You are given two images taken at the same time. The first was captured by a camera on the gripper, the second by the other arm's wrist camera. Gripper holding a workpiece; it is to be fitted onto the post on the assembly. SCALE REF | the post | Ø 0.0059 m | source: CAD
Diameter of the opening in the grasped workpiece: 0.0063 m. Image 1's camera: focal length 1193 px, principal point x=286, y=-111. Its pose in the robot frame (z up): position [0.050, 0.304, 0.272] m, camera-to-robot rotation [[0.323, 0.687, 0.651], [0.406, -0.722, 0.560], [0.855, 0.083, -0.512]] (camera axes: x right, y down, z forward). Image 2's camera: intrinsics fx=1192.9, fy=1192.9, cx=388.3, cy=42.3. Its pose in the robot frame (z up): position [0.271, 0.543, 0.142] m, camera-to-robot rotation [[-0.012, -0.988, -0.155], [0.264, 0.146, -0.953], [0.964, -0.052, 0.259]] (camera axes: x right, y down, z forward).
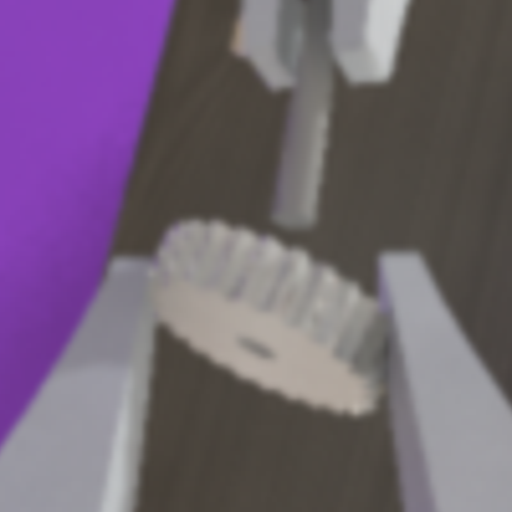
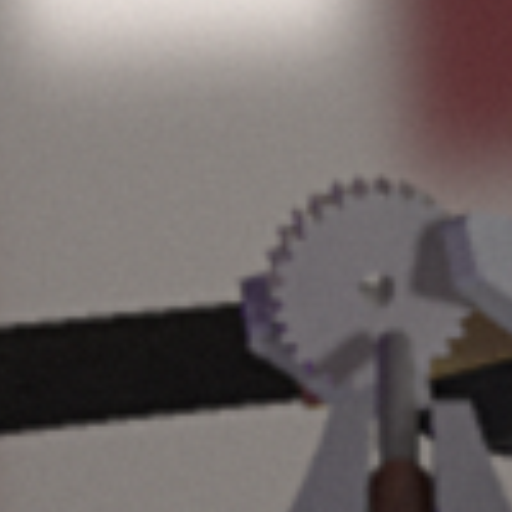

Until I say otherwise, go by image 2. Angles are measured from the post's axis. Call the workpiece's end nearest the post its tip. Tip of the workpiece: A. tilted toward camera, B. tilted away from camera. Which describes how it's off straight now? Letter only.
A
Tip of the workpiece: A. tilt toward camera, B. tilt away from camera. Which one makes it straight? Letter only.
B
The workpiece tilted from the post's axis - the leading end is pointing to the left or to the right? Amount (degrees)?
15 degrees right
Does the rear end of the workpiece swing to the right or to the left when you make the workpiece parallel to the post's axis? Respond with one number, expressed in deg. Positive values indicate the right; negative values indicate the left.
+15
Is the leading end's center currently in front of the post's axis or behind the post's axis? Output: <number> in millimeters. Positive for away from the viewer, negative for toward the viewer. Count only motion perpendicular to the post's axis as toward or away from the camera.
-6.1
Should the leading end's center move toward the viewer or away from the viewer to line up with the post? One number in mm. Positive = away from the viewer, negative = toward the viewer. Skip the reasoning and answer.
+6.1
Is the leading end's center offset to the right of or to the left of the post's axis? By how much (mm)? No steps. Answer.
2.6 mm left
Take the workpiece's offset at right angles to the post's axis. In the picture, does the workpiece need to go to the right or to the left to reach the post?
It needs to go to the right.
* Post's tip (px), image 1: x=292, y=220
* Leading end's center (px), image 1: x=281, y=289
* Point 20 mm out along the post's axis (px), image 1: x=270, y=366
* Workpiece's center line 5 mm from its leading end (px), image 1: x=266, y=322
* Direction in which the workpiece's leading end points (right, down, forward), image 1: [0.41, -0.72, 0.56]
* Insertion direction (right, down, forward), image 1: [0.15, -0.79, 0.60]
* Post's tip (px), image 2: x=394, y=345
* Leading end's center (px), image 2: x=377, y=290
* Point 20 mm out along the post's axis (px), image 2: x=392, y=290
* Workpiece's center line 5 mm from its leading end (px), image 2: x=369, y=280
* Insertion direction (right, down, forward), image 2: [0.01, 0.25, -0.97]
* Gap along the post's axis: 7.6 mm
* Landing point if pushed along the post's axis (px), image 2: x=377, y=312
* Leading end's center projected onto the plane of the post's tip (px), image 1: x=289, y=237
